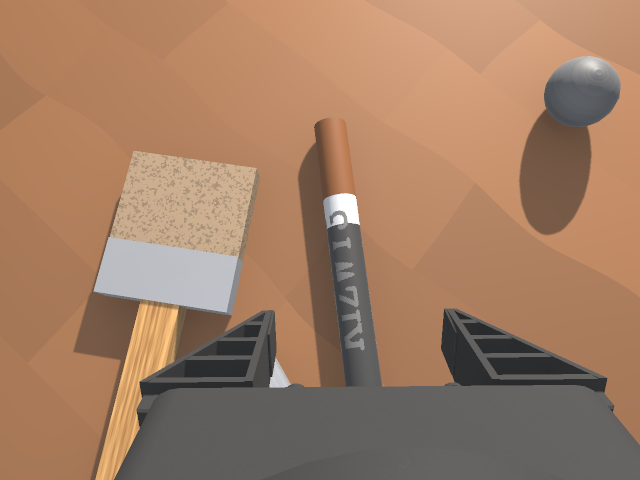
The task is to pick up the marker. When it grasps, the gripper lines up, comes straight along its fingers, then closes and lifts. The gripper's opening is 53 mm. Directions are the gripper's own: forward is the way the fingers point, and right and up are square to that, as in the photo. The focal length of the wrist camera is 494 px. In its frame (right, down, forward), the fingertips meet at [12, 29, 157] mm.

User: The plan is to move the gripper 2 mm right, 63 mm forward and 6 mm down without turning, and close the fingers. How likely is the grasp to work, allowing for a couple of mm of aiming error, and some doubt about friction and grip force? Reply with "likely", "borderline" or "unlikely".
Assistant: unlikely
